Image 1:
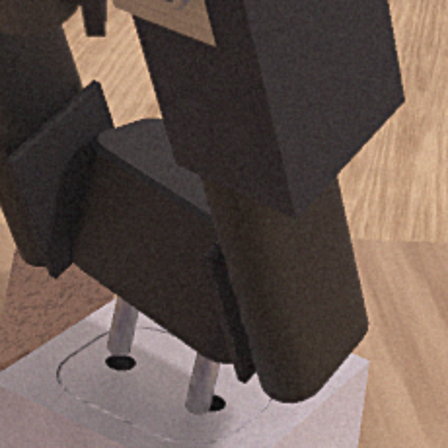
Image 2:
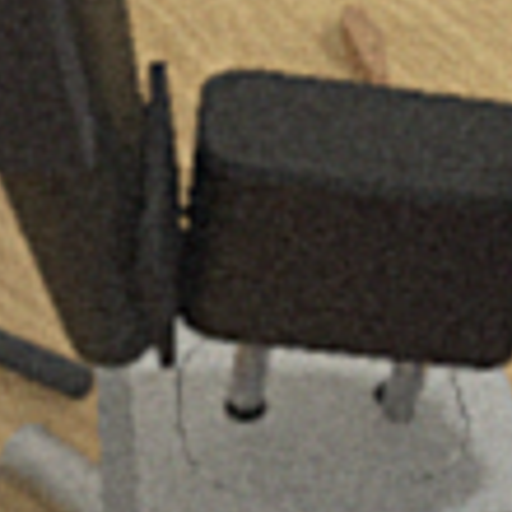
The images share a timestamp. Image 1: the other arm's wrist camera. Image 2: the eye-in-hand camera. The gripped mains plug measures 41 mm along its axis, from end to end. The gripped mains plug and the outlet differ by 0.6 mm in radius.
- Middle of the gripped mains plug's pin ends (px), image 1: x=156, y=379
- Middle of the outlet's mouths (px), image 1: x=164, y=382
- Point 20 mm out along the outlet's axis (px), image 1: x=174, y=280
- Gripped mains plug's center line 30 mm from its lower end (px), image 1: x=190, y=231
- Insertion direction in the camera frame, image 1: [-0.09, 0.95, 0.31]
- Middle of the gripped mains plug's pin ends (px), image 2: x=320, y=406
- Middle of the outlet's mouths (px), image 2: x=320, y=401
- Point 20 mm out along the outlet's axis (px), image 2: x=327, y=283
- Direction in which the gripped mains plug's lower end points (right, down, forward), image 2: [-0.14, 0.72, 0.68]
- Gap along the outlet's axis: 1.5 mm
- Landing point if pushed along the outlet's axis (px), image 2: x=320, y=414
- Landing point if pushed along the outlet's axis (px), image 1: x=155, y=386
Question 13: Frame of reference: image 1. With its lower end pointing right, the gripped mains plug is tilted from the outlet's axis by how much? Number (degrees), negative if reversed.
-6
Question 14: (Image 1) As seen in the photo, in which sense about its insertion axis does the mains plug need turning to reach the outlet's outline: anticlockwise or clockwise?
anticlockwise
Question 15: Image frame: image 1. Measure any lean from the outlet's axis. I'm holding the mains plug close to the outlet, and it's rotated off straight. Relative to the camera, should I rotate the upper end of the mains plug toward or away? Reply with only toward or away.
away
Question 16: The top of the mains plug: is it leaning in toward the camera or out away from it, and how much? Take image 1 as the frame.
In toward the camera, 4 degrees
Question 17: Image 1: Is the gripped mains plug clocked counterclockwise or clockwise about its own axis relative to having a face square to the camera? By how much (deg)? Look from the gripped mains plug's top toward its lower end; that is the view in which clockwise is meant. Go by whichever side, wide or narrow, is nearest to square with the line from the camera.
Clockwise, 35°
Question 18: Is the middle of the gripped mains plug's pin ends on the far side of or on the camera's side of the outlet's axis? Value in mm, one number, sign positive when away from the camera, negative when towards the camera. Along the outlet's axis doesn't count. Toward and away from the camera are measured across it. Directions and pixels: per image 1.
-1.7
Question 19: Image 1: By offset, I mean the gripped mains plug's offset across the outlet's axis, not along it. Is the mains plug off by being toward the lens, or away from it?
Toward the lens, 1.7 mm.
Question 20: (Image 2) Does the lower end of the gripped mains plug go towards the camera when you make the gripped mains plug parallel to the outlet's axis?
No
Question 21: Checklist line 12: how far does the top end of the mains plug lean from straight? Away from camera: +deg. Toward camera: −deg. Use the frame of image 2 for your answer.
2°
